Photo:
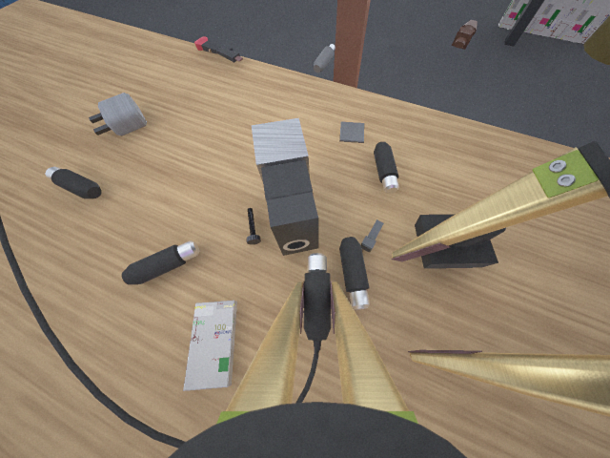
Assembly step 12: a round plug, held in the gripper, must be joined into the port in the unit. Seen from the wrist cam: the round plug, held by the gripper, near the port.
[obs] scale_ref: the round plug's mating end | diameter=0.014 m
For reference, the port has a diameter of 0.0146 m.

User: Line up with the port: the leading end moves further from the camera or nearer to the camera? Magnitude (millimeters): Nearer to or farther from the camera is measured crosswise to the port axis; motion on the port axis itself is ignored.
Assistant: Further, 5.6 mm

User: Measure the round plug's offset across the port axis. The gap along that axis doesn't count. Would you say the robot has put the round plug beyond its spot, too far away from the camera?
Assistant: No

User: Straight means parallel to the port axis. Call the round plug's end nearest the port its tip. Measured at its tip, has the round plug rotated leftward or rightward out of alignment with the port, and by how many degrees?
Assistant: Rightward, 12°

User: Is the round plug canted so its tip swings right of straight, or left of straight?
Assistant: Right

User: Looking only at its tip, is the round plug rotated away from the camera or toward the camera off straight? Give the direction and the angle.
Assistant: Toward the camera, 4°

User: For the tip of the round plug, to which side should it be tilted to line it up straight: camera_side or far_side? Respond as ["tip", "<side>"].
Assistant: ["tip", "far_side"]

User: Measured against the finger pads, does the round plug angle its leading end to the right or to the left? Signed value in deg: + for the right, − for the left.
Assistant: 0
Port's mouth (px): (296, 245)
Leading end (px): (317, 254)
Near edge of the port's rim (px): (295, 241)
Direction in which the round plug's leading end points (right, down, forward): [0.00, -0.93, 0.38]
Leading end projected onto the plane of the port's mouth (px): (313, 238)
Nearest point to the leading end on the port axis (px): (299, 260)
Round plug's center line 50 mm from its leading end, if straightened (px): (333, 328)
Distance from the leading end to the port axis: 15.0 mm
